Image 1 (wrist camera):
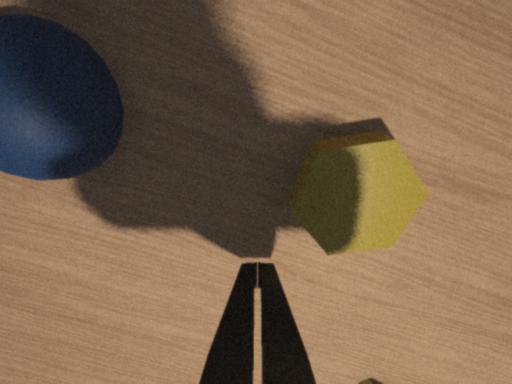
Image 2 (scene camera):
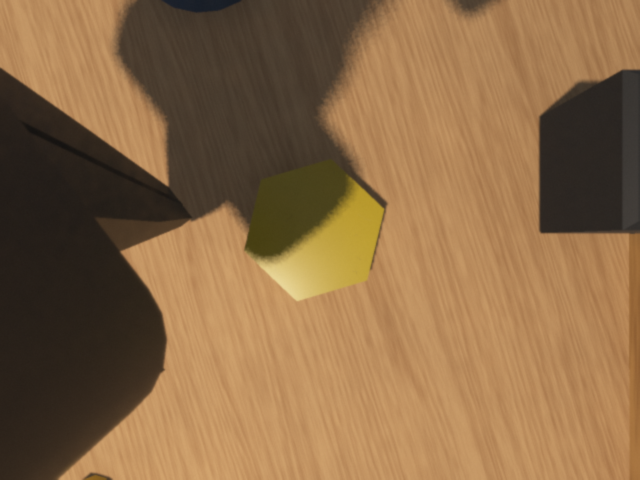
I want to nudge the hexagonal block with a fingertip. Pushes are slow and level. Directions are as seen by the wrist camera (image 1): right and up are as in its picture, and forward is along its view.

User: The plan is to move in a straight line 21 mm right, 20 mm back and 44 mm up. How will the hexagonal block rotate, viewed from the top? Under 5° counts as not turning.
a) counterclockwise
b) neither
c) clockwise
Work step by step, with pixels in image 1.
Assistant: The push goes from [257, 266] to [300, 185].
In image 1, it goes mostly up.
The center of mass is at [353, 194].
The push's line passes left of the center of mass.
Pushing up, left of the center of mass, turns it clockwise.
Answer: c
